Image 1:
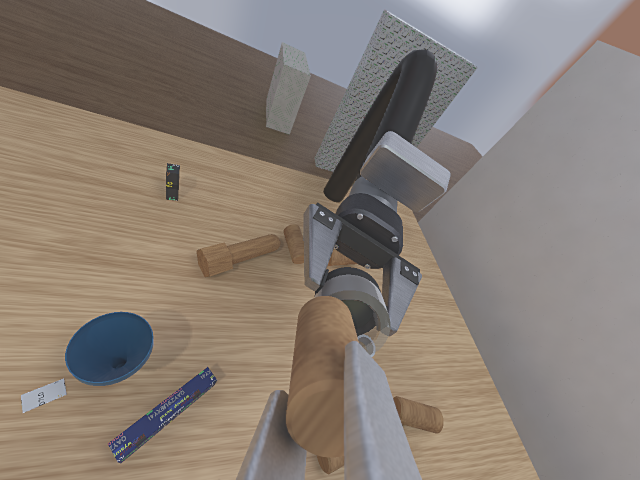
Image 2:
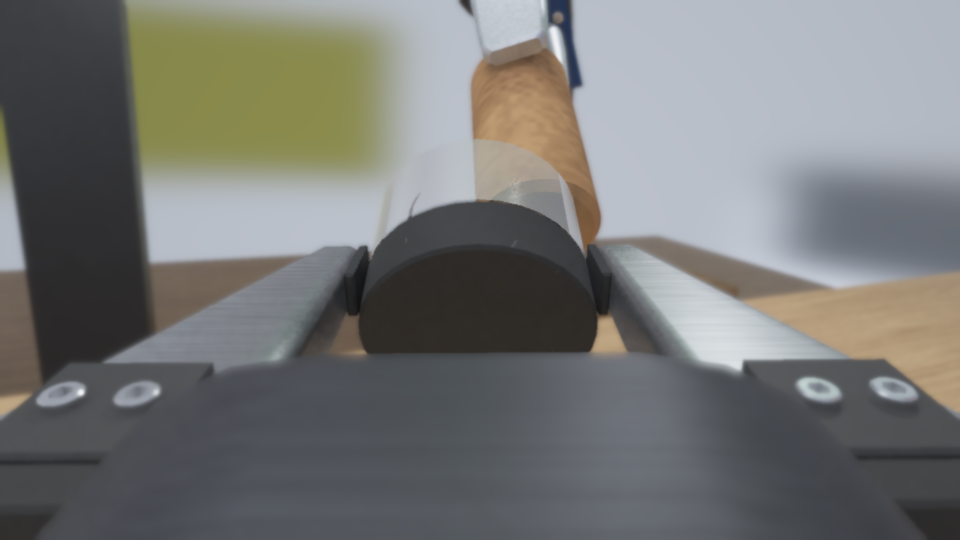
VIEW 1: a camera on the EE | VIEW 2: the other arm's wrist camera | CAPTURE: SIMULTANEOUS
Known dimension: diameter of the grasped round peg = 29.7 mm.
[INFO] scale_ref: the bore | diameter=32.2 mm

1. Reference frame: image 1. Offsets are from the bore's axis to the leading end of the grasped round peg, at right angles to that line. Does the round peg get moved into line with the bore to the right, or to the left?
right
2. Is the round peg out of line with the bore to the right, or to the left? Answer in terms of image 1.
left
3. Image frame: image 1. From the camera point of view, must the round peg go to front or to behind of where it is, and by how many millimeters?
To behind, 5 mm
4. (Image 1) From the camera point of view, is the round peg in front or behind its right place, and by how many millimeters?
In front, 5 mm
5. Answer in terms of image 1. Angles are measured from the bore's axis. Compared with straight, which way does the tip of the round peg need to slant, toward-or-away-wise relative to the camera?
Toward the camera
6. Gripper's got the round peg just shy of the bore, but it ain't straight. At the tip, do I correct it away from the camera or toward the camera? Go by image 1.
Toward
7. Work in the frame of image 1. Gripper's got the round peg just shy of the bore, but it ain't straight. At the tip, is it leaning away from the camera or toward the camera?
Away
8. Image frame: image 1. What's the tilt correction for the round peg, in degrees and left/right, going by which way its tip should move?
5° right
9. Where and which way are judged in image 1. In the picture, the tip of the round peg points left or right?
left
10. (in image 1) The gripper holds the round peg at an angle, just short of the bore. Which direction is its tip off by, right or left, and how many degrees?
Left, 5 degrees
